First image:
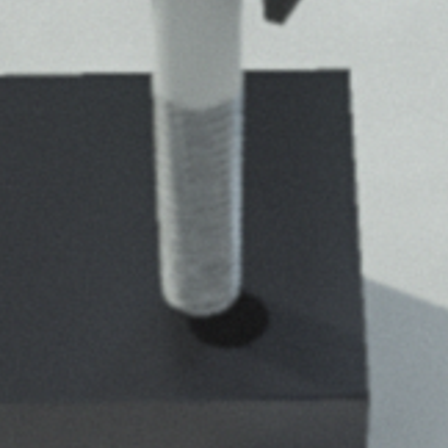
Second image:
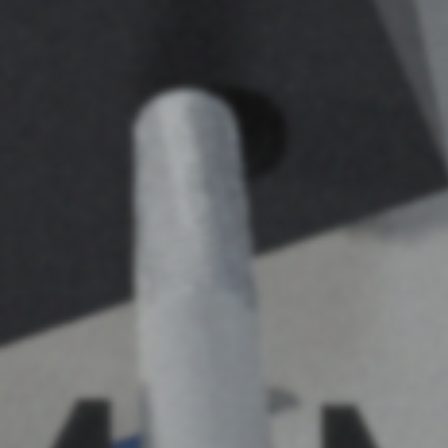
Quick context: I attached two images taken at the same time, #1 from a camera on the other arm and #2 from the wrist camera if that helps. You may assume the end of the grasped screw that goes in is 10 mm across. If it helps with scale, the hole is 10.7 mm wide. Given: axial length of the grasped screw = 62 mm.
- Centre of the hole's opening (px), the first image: x=228, y=319
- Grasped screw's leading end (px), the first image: x=200, y=288
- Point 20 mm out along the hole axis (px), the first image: x=221, y=199
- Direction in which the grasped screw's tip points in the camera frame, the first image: [-0.02, 0.60, 0.80]
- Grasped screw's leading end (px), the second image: x=185, y=134
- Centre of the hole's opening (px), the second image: x=233, y=135
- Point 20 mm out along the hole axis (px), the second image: x=234, y=251
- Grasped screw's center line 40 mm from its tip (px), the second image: x=203, y=400
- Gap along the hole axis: 2.5 mm
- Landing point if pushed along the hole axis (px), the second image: x=185, y=121
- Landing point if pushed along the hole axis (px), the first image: x=201, y=302
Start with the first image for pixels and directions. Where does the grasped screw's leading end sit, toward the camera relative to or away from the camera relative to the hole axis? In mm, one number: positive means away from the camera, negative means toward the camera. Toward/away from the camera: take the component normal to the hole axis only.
3.4
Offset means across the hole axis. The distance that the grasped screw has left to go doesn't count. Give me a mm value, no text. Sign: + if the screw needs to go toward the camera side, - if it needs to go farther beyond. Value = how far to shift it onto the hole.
3.4
